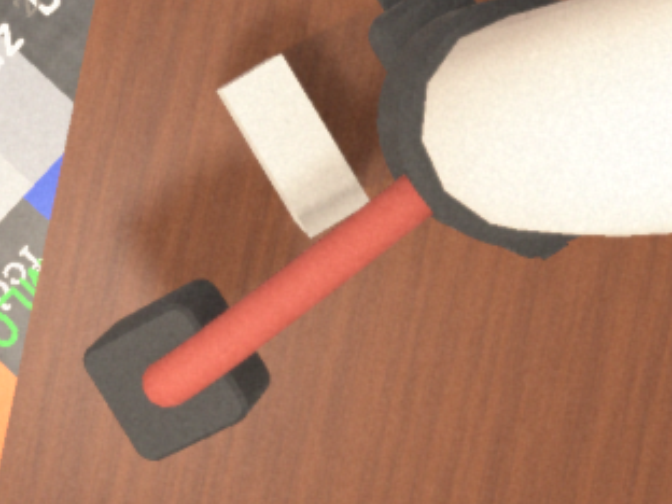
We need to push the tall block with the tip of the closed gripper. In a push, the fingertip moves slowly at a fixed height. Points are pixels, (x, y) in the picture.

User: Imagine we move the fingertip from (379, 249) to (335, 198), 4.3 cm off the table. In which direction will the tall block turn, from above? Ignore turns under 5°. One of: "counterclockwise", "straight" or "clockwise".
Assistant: straight
